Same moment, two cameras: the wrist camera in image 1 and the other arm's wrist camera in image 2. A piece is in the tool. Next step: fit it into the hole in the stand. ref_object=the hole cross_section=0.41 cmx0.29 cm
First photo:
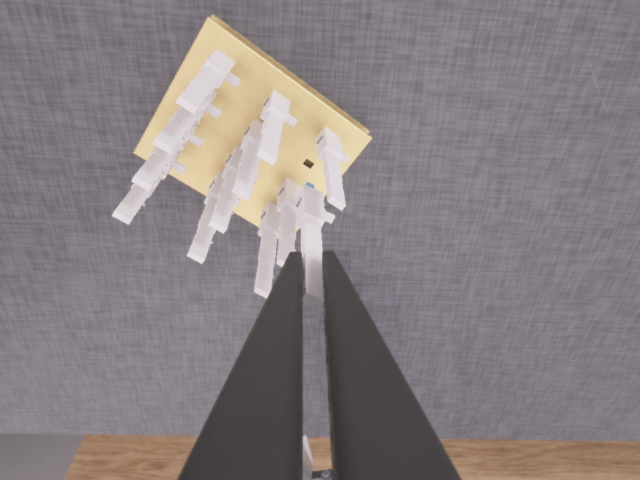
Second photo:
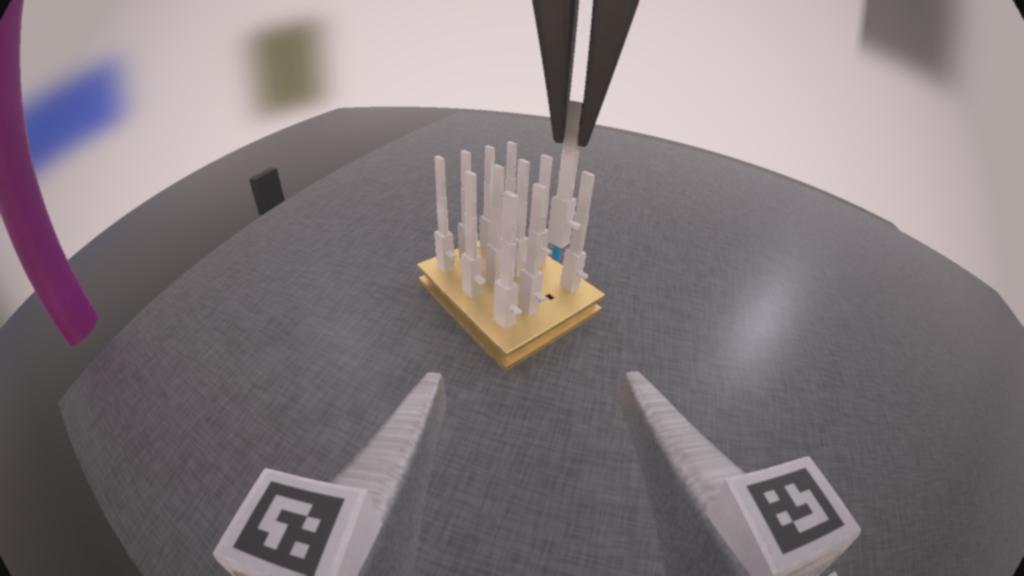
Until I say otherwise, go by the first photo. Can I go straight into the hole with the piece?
Not yet. Turn the piece 10 degrees clockwise, as seen from its rear end. Then guide it straight in.

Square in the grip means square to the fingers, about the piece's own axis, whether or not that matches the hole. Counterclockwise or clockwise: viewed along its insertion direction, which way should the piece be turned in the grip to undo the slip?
It should be turned counterclockwise in the grip.

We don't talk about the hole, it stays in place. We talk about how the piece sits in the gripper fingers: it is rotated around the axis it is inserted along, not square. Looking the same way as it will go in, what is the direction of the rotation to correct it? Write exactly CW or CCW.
CCW
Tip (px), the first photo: [309, 185]
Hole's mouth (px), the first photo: [308, 163]
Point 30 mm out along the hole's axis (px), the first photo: [309, 191]
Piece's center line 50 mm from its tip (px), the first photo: [311, 250]
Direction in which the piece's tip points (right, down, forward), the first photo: [-0.04, -0.52, 0.85]
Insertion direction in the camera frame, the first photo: [-0.03, -0.52, 0.85]
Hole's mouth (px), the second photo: [549, 296]
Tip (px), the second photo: [555, 259]
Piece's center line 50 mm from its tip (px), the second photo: [569, 159]
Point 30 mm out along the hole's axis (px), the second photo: [556, 247]
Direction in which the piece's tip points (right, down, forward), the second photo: [-0.05, 0.77, 0.63]
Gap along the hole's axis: 23.5 mm
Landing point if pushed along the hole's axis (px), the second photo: [550, 297]
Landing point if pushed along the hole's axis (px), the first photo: [309, 164]
